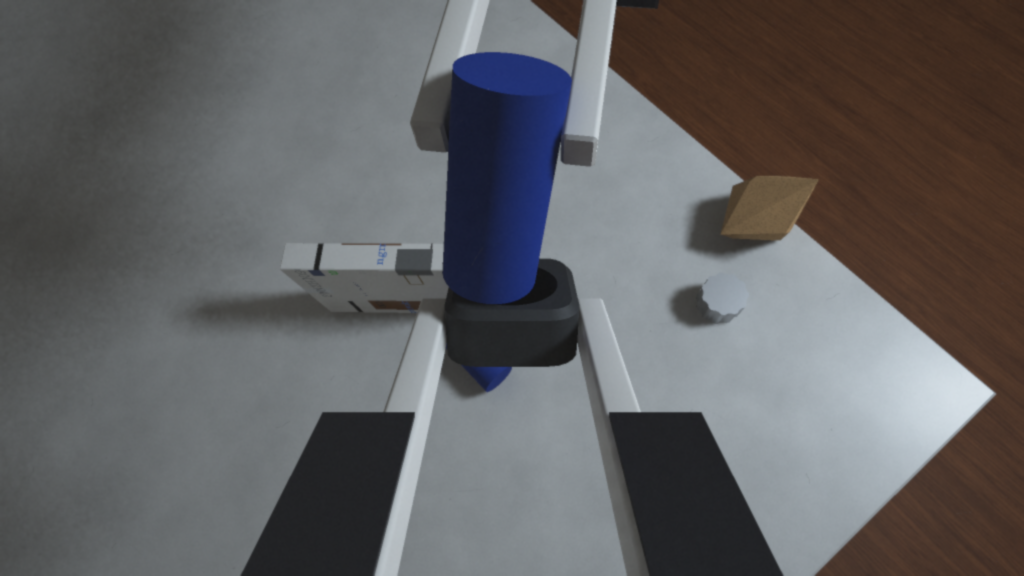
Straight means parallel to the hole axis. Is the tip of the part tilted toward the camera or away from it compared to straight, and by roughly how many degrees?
Away from the camera, 13°
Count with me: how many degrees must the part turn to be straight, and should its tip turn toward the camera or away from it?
13 degrees, toward the camera.
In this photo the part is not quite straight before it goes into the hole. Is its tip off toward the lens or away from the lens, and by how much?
Away from the lens, 13°
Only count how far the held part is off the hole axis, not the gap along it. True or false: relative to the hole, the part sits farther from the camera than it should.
False
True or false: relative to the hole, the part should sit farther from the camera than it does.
True
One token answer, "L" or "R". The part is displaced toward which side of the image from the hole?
L
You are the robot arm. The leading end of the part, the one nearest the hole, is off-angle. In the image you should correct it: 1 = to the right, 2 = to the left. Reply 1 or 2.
1
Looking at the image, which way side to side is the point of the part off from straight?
Left
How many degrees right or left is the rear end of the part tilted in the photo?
6° right.
